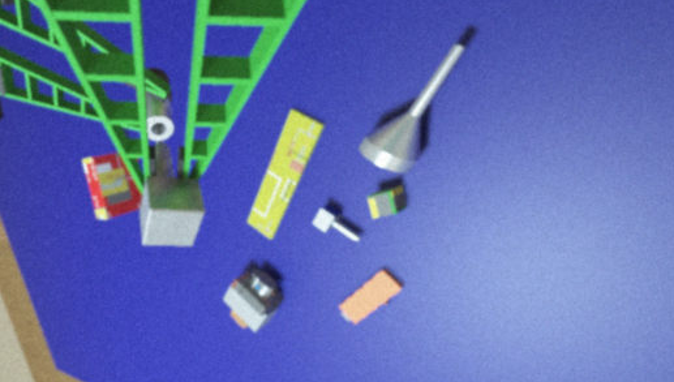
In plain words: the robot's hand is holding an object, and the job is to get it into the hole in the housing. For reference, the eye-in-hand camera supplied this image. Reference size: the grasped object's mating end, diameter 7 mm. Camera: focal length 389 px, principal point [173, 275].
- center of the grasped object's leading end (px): [160, 143]
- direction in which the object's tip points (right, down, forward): [-0.12, -0.84, 0.54]
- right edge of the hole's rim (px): [166, 128]
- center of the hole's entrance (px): [158, 129]
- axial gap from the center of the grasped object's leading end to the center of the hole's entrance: 21.6 mm

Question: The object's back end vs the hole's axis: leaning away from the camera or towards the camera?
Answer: towards

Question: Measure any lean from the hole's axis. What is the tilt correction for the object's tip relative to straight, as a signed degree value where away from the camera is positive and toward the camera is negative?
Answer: -4°

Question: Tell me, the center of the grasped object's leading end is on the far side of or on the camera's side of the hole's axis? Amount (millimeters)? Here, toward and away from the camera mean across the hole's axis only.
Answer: camera's side, 11.6 mm

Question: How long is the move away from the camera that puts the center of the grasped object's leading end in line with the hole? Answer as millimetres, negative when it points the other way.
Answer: 11.6
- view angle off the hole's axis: 41°
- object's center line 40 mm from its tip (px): [171, 219]
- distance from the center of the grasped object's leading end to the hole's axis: 11.7 mm
